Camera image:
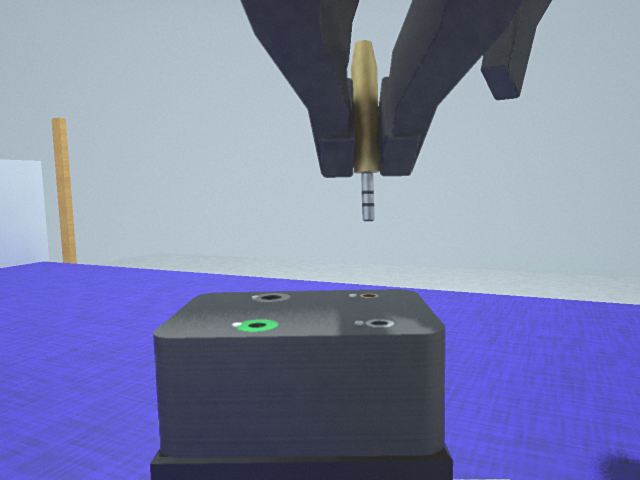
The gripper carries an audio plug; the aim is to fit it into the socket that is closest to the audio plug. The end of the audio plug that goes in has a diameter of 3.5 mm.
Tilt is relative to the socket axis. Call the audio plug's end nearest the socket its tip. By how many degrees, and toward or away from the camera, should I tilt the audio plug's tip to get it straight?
5 degrees, away from the camera.
